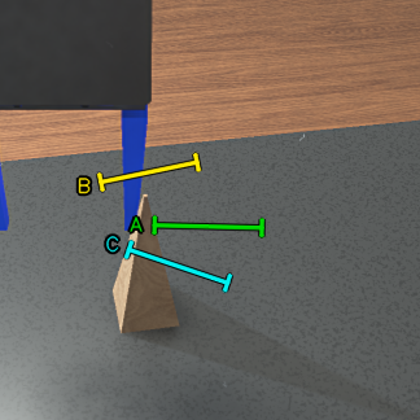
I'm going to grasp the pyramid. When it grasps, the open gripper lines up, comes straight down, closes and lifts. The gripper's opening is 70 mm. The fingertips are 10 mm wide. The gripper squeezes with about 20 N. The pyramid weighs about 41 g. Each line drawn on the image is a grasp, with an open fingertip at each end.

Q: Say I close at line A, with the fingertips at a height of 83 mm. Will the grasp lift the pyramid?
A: No
